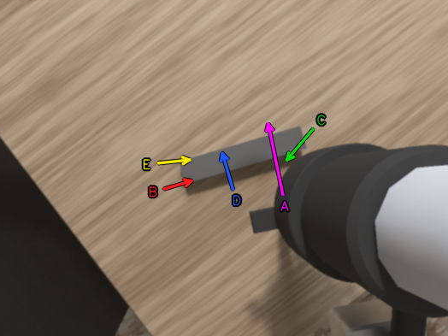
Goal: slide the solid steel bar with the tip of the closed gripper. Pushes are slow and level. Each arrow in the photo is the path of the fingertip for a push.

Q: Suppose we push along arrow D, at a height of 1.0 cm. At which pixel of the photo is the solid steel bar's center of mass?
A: (241, 155)

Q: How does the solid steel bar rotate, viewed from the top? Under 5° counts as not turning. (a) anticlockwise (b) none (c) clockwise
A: c
